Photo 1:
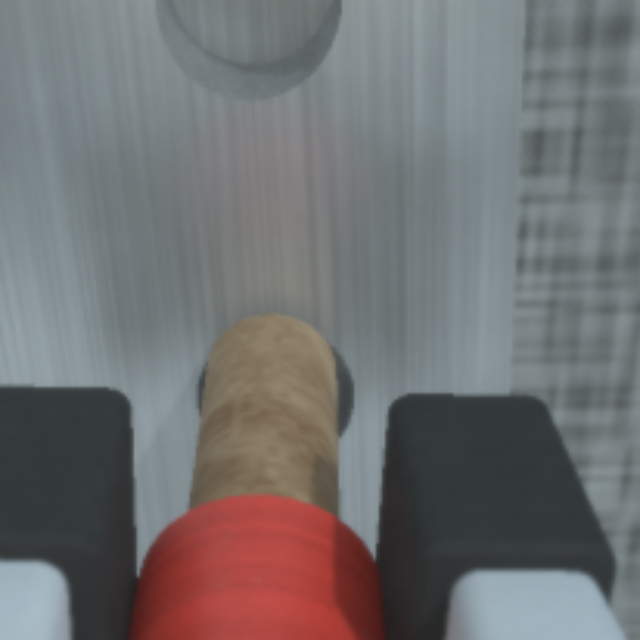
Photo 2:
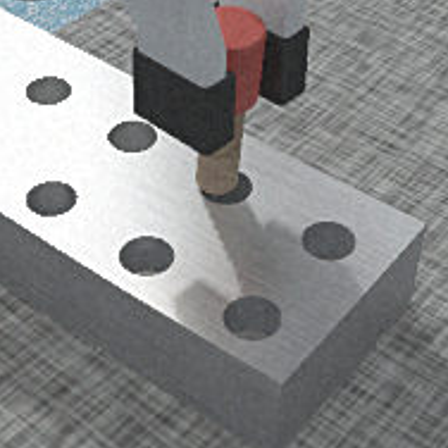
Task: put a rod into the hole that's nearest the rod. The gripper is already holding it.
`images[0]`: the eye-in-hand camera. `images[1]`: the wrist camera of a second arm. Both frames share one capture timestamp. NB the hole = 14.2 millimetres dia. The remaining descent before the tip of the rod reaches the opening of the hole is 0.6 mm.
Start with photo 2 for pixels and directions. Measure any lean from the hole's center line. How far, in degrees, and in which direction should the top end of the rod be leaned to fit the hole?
3° to the left

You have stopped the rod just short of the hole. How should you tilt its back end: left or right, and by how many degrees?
Left, 3°

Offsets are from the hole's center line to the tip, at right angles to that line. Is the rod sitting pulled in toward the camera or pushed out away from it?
Pushed out away from the camera, 1.7 mm.

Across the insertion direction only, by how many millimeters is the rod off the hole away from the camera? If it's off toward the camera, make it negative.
+1.7 mm

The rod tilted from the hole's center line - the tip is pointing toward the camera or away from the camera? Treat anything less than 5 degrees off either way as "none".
none

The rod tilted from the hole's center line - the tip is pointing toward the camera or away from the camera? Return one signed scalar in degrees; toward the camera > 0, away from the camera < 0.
-4

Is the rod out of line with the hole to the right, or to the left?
left

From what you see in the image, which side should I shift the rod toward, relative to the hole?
The right
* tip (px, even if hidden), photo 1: [271, 369]
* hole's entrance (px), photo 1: [275, 399]
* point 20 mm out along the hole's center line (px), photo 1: [273, 514]
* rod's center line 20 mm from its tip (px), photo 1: [264, 499]
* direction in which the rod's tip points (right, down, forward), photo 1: [0.05, -0.60, 0.79]
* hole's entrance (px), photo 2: [225, 186]
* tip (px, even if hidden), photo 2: [216, 180]
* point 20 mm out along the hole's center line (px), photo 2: [227, 129]
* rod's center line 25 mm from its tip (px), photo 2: [223, 112]
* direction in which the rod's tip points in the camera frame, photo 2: [-0.07, 0.78, 0.63]
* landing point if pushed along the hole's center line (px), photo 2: [216, 181]
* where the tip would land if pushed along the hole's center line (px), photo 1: [271, 367]

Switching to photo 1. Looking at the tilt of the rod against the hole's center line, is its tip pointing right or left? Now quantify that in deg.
1 degree right
